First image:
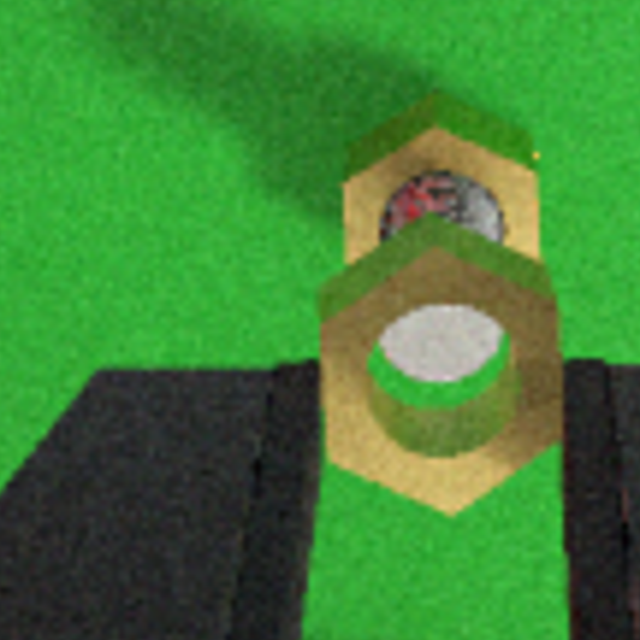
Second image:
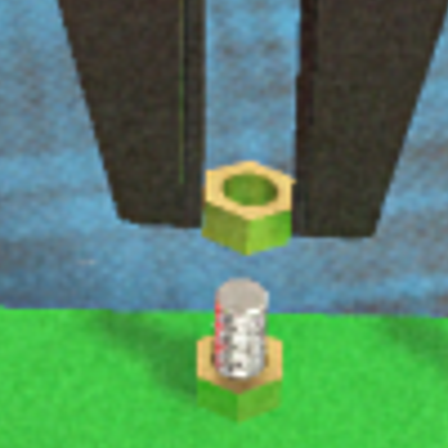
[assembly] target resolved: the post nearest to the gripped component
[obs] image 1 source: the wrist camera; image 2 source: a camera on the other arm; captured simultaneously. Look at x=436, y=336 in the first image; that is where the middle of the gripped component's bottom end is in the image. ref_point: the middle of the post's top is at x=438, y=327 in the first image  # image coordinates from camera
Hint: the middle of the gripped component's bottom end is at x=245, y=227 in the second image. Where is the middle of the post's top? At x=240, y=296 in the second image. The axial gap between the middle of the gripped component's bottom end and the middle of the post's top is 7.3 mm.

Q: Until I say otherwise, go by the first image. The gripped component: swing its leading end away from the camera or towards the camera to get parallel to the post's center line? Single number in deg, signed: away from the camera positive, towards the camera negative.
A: -8

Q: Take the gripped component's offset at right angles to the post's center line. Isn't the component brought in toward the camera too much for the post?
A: Yes

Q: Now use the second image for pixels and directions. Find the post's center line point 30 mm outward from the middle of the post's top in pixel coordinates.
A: x=245, y=91

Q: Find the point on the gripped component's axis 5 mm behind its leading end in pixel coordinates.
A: x=250, y=190

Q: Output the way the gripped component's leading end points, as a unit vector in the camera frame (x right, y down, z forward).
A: [-0.06, 0.77, 0.63]

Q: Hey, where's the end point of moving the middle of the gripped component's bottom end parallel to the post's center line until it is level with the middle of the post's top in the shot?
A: x=244, y=274

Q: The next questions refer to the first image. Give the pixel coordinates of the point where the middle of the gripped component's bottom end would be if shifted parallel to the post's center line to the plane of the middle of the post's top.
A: x=440, y=258
